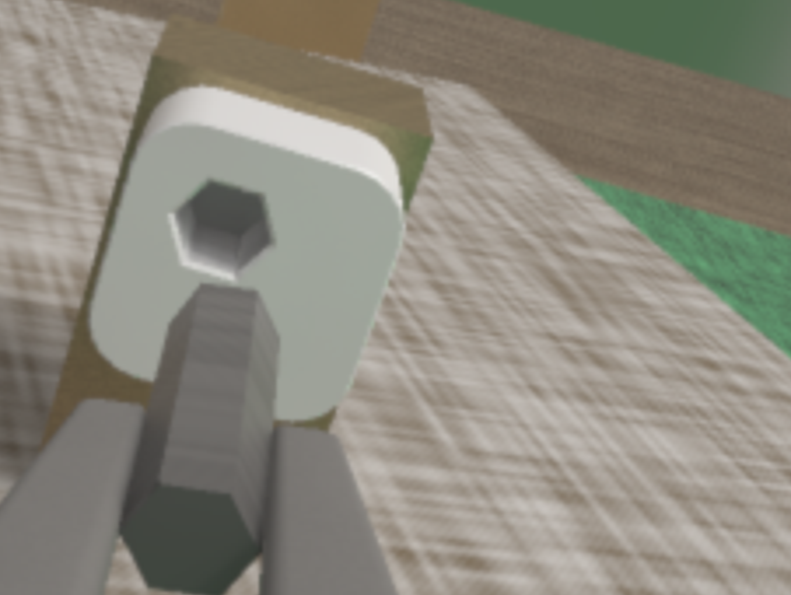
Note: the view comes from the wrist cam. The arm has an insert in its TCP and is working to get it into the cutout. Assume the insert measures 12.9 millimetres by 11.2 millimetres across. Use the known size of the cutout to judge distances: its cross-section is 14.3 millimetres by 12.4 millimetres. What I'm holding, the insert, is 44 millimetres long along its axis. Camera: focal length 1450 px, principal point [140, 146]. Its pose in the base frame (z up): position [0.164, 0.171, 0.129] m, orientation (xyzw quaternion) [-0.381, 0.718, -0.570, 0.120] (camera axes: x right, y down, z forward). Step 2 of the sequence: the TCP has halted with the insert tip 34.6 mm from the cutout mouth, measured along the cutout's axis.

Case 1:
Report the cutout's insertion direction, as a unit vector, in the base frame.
[0.61, -0.79, 0.00]
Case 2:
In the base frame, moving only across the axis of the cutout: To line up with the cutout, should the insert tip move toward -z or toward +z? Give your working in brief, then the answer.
Move to the right ≈ -2.5 mm, along [-0.79, -0.61, 0.12]
Move further from the camera ≈ 1.3 mm, along [-0.09, -0.07, -0.99]
z: -2.5 × 0.12 + 1.3 × -0.99 = -1.6 mm
=> -z
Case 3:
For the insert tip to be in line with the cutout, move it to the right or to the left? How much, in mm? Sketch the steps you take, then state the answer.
Tip at [224, 329], cutout at [222, 229]
Gap along the axis ≈ 34.6 mm
Pushed straight in, it lands at [241, 224]
Its miss has a component of 18.1 px to the right
Scale that way ≈ 7.25 px/mm
Offset = 18.1 / 7.25 = 2.5 mm
=> 2.5 mm left
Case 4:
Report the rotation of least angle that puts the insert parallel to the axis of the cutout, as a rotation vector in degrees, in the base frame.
[0, 0, 0]
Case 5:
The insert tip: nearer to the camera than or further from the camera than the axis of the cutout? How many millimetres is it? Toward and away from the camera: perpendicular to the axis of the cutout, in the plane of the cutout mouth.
1.3 mm nearer
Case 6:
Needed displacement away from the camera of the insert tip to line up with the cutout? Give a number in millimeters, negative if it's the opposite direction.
1.3
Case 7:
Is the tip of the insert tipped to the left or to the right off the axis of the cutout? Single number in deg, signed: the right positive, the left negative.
0
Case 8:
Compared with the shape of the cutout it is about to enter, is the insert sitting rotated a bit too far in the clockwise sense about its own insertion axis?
No
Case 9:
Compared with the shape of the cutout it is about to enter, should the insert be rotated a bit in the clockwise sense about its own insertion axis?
Yes
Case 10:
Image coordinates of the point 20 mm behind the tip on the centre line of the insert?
[211, 411]
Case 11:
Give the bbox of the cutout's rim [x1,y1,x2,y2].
[174, 183, 270, 274]
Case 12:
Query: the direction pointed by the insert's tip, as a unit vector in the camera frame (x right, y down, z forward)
[0.12, -0.30, 0.95]
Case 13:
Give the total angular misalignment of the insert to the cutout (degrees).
0
